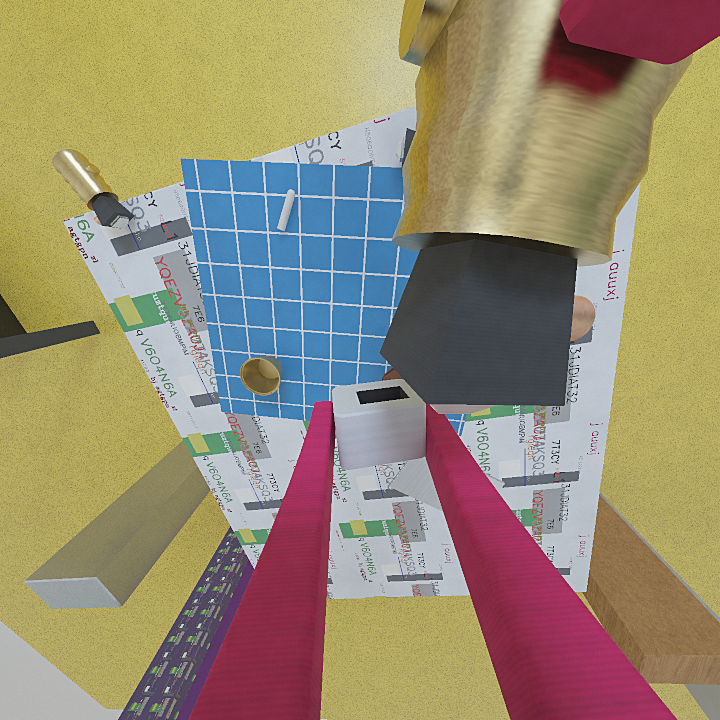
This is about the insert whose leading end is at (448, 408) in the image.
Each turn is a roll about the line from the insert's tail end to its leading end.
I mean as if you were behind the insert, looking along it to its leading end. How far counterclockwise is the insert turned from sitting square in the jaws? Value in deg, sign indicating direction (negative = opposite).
9
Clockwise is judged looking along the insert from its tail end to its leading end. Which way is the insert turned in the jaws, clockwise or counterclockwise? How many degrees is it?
9° counterclockwise
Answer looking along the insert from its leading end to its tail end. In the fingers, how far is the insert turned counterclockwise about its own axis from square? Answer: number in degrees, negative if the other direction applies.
-9
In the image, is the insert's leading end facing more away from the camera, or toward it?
away
